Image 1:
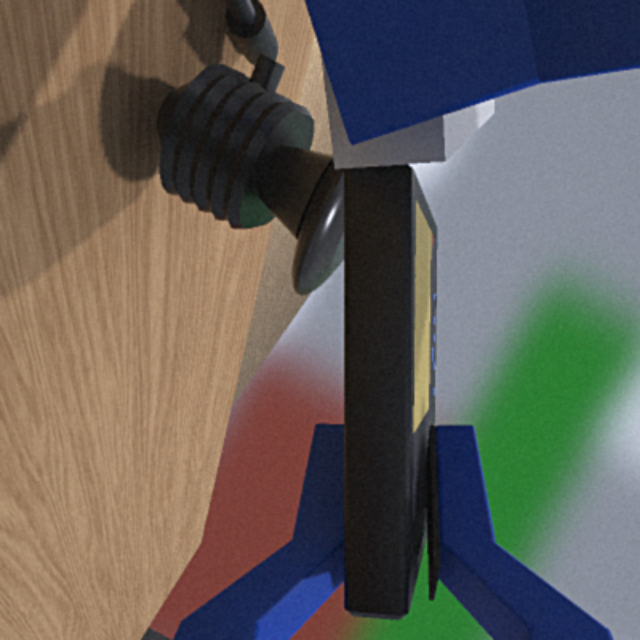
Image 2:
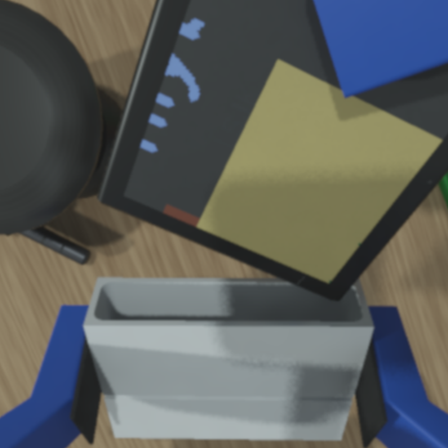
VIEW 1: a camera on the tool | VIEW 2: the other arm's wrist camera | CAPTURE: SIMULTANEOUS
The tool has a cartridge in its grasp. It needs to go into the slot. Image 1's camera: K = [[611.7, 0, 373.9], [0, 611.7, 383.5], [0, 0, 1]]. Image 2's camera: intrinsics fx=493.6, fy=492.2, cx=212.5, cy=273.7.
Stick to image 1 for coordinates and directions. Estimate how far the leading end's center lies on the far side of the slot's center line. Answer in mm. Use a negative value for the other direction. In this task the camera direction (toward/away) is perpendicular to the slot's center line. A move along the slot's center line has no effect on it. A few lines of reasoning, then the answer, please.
Image 1: leading end at x=401, y=198, slot at x=431, y=134
Image 2: leading end at x=223, y=244, slot at x=227, y=300
Let g be the gap along the axis, d the offset away from image 1's camera, and s the offset to the right in image 1
s ≈ -6.3 mm
In image 1 it looks 10.5 mm out along the axis: 0.99 g - 0.11 d = 10.5
In image 2 it looks -0.9 mm across the axis (right is positive): -0.98 d - 0.22 s = -0.9
Solving: g = 10.9 mm, d = 2.3 mm
=> 2.3
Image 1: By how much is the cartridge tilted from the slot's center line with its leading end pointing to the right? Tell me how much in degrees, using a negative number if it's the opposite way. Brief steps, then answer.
Leading end at x=401, y=198
50 mm back along its center line: x=398, y=461
If it were straight, that would be at x=418, y=424
The difference has a component of 18.3 px to the left
At about 4.77 px/mm, that's 18.3 / 4.77 = 3.8 mm
Its tail end leans asin(3.8 / 50) = 4° that way, so its leading end points to the right
=> 4
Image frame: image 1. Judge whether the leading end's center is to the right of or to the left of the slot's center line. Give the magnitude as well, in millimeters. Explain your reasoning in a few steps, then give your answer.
Leading end at x=401, y=198, slot at x=431, y=134
Gap along the axis ≈ 10.8 mm
Pushed straight in, it lands at x=396, y=136
Its miss has a component of 35.7 px to the left
Scale that way ≈ 5.69 px/mm
Offset = 35.7 / 5.69 = 6.3 mm
=> left, 6.3 mm
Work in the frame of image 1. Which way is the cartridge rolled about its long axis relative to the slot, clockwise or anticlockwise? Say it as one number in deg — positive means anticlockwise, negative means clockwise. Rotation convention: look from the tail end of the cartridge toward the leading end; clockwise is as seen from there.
-7
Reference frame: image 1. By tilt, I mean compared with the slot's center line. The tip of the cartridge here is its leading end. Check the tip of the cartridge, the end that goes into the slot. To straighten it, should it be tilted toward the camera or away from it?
Toward the camera
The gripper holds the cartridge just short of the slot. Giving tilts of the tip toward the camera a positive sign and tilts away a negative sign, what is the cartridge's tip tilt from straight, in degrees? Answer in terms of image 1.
-23°
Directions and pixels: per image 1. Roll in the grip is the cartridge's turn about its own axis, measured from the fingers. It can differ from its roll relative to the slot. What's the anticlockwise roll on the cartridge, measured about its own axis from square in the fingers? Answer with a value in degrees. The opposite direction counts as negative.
8
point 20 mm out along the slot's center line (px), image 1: x=437, y=247
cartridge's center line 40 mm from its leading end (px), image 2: x=317, y=72
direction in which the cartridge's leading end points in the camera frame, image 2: [-0.38, 0.68, 0.63]
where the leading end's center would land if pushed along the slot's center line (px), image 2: x=223, y=280
